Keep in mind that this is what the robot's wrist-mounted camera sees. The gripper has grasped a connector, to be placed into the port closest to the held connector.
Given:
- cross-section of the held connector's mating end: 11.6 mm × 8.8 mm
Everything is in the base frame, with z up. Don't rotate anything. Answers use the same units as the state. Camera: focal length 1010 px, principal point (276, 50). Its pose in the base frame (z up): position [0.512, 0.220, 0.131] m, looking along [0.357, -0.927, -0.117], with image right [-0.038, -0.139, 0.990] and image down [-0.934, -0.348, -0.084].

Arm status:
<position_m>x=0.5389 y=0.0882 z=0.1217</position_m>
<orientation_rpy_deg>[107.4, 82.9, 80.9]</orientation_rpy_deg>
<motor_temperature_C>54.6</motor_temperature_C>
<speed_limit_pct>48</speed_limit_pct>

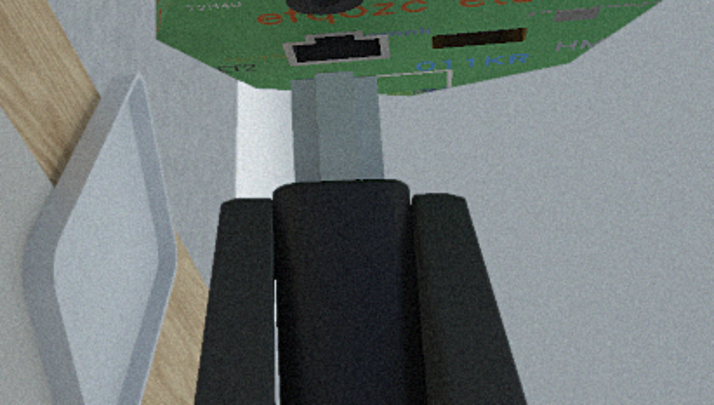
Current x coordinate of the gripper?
0.5389 m

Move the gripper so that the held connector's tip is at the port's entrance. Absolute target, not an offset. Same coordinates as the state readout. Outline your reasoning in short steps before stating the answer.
Now at x=0.5389 y=0.0882 z=0.1217
Move by x=0.0048 y=0.0003 z=0.0009
x: 0.5389 + 0.0048 = 0.5437
y: 0.0882 + 0.0003 = 0.0885
z: 0.1217 + 0.0009 = 0.1226
Final answer: x=0.5437 y=0.0885 z=0.1226
